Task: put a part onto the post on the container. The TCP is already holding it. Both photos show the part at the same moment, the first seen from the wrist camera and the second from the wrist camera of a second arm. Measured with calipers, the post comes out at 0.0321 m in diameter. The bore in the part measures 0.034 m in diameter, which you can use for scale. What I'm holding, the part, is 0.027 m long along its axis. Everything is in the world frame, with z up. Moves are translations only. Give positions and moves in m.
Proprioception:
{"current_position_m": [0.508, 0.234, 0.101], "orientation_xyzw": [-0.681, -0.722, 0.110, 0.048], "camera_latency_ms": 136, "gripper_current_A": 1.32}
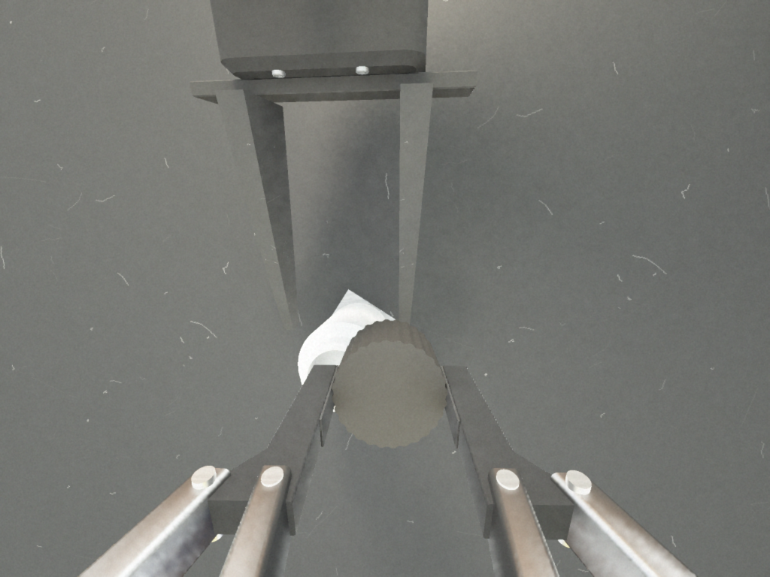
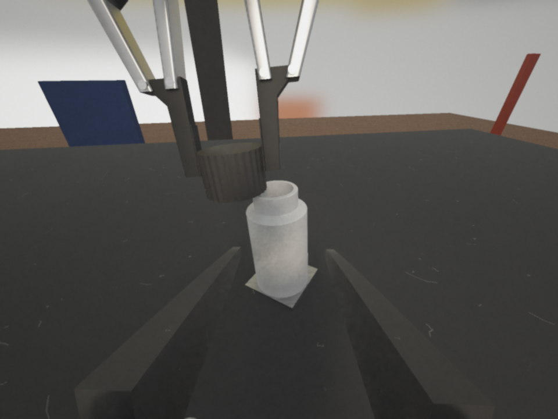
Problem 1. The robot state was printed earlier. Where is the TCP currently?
[0.508, 0.234, 0.101]
